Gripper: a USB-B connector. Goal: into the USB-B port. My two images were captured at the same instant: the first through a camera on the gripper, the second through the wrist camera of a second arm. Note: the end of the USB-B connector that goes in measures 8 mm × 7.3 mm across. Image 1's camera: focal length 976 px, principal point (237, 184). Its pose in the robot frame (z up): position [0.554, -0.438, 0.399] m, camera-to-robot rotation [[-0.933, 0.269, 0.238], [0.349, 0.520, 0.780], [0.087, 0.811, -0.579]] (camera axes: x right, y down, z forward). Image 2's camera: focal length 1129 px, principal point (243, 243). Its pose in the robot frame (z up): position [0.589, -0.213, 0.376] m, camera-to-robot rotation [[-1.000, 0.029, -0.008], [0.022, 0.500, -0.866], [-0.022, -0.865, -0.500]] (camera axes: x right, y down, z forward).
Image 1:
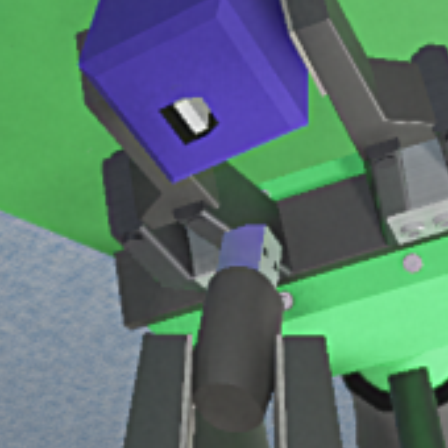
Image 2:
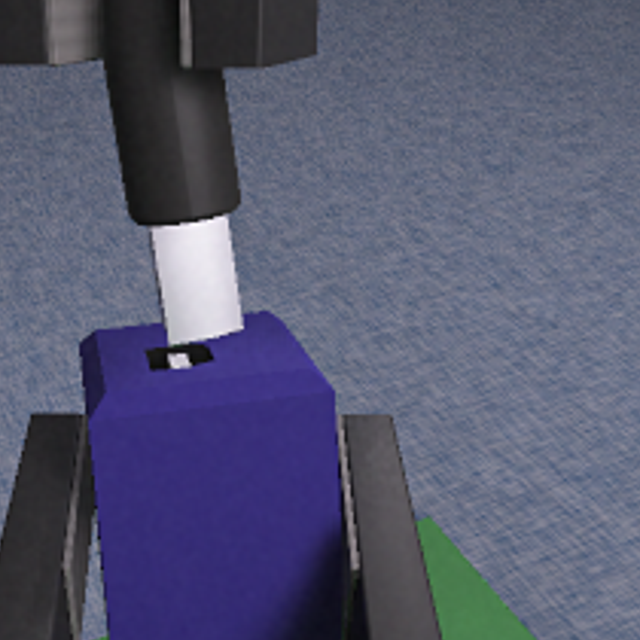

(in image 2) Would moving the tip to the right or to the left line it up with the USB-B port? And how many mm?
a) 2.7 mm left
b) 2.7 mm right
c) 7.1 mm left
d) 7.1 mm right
a
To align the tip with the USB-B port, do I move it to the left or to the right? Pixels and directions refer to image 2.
Left
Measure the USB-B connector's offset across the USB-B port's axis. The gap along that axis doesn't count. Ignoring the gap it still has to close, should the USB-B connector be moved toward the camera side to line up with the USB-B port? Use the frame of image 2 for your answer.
No
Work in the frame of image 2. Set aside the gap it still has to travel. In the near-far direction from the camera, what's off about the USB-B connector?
It's too near the camera.
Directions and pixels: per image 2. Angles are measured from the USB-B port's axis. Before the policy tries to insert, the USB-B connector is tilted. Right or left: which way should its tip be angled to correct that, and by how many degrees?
Left, 4 degrees
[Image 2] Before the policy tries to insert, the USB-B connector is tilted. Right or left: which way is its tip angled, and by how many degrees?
Right, 4 degrees
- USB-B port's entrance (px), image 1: (190, 119)
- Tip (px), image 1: (254, 241)
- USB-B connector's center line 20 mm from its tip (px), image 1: (240, 332)
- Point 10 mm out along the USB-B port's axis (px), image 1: (185, 156)
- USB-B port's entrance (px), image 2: (179, 356)
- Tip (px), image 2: (202, 329)
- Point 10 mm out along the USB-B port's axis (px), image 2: (172, 274)
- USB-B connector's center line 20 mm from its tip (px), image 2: (172, 128)
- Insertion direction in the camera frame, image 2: [0.06, 0.97, 0.23]
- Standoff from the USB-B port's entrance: 9.6 mm
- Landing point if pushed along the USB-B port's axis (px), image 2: (209, 420)
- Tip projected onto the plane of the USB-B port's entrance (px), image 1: (256, 204)
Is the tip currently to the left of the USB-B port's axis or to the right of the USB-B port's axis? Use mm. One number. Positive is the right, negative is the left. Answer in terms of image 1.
12.5
